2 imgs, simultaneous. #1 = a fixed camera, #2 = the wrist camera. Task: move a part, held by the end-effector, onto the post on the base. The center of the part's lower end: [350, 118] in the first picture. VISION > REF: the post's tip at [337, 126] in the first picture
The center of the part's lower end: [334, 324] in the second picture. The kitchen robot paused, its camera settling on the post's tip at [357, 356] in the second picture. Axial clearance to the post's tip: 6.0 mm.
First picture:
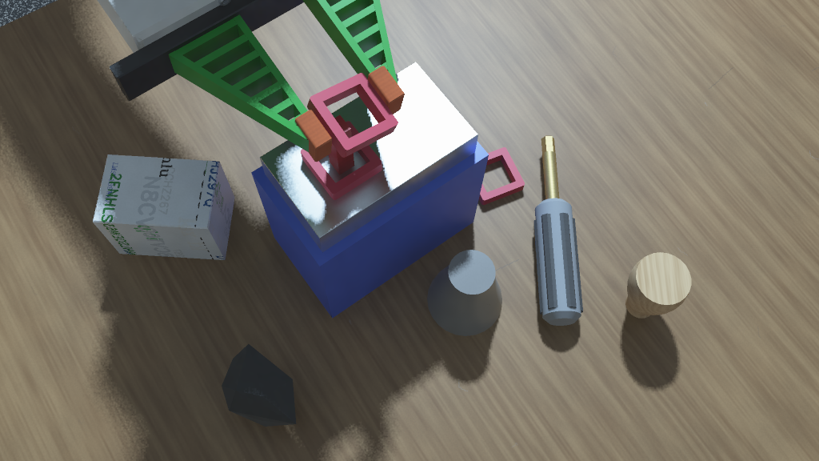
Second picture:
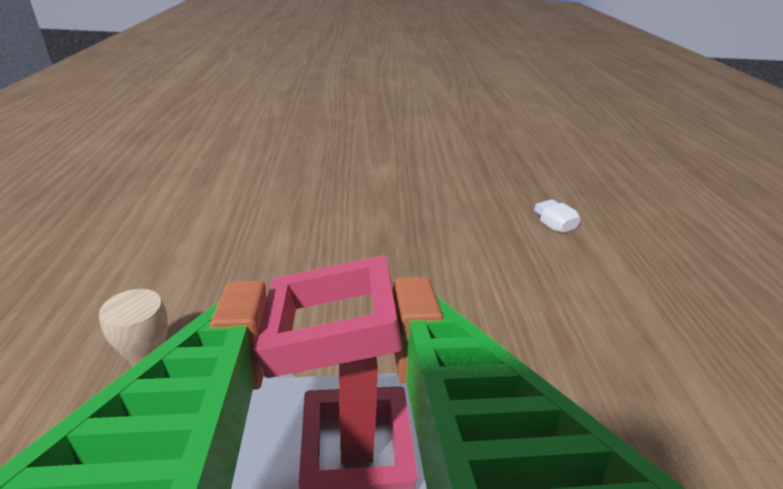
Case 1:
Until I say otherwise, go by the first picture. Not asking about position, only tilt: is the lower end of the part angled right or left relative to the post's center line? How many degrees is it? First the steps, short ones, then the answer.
Lower end at [350, 118]
10 mm back along its center line: [356, 106]
If it were straight, that would be at [349, 105]
The difference has a component of 7.0 px right
At about 2.65 px/mm, that's 7.0 / 2.65 = 2.6 mm
Its top leans asin(2.6 / 10) = 15° that way, so its lower end points left
Answer: left, 15°

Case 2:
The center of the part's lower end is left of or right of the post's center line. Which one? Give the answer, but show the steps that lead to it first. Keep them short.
Lower end at [350, 118], post at [337, 126]
Gap along the axis ≈ 6.0 mm
Pushed straight on, it lands at [351, 126]
Its miss has a component of 14.1 px right
Scale that way ≈ 2.53 px/mm
Offset = 14.1 / 2.53 = 5.6 mm
Answer: right

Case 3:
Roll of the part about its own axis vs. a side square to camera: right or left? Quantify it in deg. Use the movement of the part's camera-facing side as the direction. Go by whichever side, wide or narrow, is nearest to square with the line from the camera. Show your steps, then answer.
Across its lower end, its midline runs from [332, 93] to [369, 145]
Square to the camera, that would run from [320, 104] to [380, 132]
So it's rolled about 34° left
Answer: left, 34°
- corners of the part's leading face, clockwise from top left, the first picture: [305, 106], [358, 80], [394, 131], [342, 158]
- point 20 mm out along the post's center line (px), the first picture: [333, 100]
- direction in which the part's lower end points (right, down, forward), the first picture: [-0.29, 0.37, 0.88]
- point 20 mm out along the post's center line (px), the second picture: [358, 280]
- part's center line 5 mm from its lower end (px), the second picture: [329, 304]
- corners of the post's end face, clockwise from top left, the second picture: [338, 343], [375, 342], [378, 370], [338, 372]
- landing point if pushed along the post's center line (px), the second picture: [335, 345]
